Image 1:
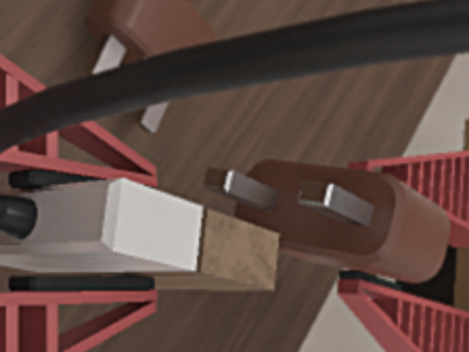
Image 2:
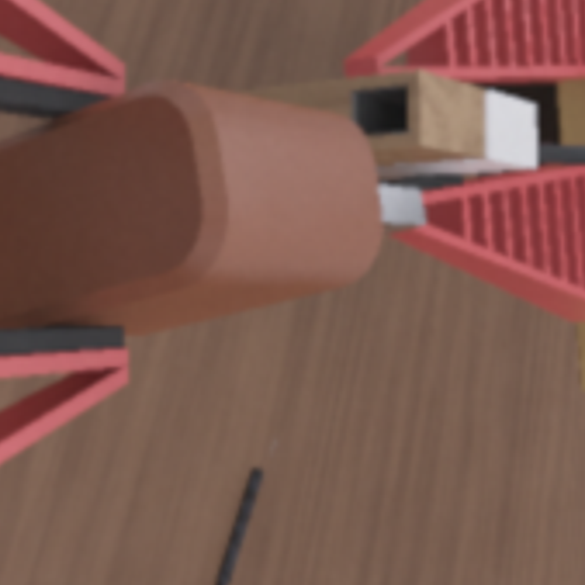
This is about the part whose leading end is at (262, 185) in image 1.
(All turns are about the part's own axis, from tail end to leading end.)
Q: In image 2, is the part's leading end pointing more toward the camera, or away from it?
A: Away

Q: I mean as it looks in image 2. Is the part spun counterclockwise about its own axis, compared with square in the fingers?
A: Yes

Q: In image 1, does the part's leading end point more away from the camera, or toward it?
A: Toward
